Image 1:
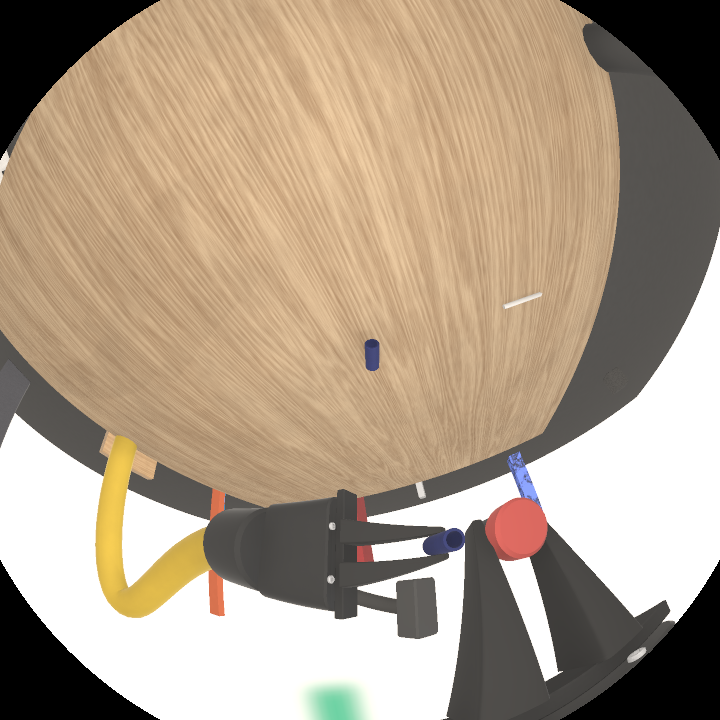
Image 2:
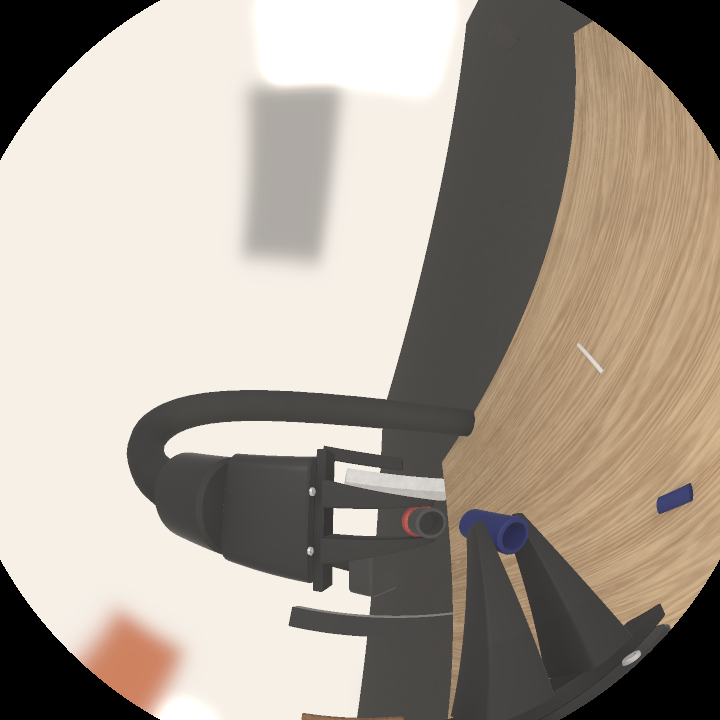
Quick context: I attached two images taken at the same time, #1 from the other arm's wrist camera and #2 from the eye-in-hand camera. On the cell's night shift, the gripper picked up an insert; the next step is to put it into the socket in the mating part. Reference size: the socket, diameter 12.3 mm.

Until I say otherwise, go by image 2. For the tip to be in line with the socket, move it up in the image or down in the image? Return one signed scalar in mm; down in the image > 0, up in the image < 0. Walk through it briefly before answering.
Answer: Tip at [473, 523], socket at [431, 523]
Gap along the axis ≈ 31.4 mm
Pushed straight in, it lands at [443, 520]
Its miss has a component of 4.5 px up in the image
Scale that way ≈ 2.01 px/mm
Offset = 4.5 / 2.01 = 2.2 mm
=> 2.2

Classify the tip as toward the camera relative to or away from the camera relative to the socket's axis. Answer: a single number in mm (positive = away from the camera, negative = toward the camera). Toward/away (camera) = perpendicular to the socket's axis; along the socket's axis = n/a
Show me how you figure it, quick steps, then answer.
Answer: Image 2: tip at [473, 523], socket at [431, 523]
Image 1: tip at [454, 539], socket at [485, 541]
Let g be the gap along the axis, d the offset away from image 2's camera, and s the offset downward in image 2
s ≈ -2.3 mm
In image 2 it looks 15.5 mm out along the axis: 0.33 g + 0.94 d + 0.02 s = 15.5
In image 1 it looks 13.6 mm out along the axis: 0.47 g + 0.15 d + 0.87 s = 13.6
Solving: g = 31.4 mm, d = 5.5 mm
=> 5.5

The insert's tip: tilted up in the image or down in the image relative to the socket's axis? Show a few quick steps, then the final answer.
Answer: Tip at [473, 523]
20 mm back along its center line: [503, 533]
If it were straight, that would be at [502, 525]
The difference has a component of 7.4 px down in the image
At about 3.17 px/mm, that's 7.4 / 3.17 = 2.3 mm
Its rear end leans asin(2.3 / 20) = 7° that way, so its tip points up in the image
=> up
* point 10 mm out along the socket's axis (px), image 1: [474, 545]
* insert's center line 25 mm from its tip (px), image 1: [432, 545]
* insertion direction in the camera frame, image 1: [0.04, -0.73, -0.68]
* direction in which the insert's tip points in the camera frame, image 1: [0.16, -0.71, -0.68]
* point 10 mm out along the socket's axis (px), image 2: [438, 524]
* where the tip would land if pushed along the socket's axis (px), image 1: [484, 526]
